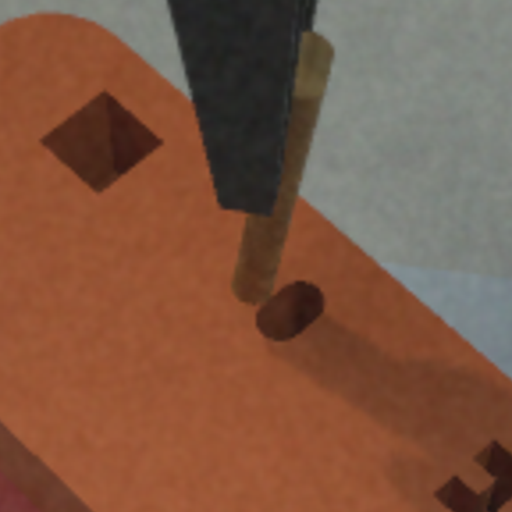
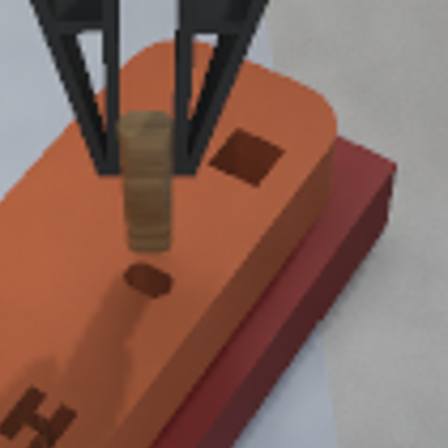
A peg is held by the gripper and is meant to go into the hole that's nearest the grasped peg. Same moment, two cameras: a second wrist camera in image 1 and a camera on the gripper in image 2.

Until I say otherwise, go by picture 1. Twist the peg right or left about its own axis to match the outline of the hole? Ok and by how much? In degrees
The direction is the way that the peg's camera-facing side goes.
left, 35°

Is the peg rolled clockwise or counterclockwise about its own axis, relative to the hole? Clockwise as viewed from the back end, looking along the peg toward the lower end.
counterclockwise

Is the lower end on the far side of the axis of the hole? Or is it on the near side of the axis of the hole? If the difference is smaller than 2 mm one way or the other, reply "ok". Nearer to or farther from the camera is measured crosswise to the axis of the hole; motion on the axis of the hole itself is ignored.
ok

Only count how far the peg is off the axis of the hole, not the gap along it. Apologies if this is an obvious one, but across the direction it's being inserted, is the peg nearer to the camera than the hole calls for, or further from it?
further

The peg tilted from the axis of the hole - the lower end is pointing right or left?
left

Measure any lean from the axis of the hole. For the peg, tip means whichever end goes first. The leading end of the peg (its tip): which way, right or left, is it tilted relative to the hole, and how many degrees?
Left, 8°
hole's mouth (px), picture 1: [290, 310]
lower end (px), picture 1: [254, 275]
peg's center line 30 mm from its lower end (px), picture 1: [303, 78]
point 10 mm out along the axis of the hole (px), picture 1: [292, 257]
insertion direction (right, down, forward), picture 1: [0.00, 0.36, 0.93]
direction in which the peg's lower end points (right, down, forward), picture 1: [-0.13, 0.38, 0.92]
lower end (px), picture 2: [149, 241]
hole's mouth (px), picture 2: [148, 279]
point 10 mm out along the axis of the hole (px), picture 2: [143, 242]
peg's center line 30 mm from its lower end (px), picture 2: [145, 131]
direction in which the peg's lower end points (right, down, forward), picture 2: [0.03, 0.31, 0.95]
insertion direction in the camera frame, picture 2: [0.08, 0.42, 0.90]
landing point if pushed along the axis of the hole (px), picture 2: [151, 259]
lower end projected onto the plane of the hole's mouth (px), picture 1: [254, 300]
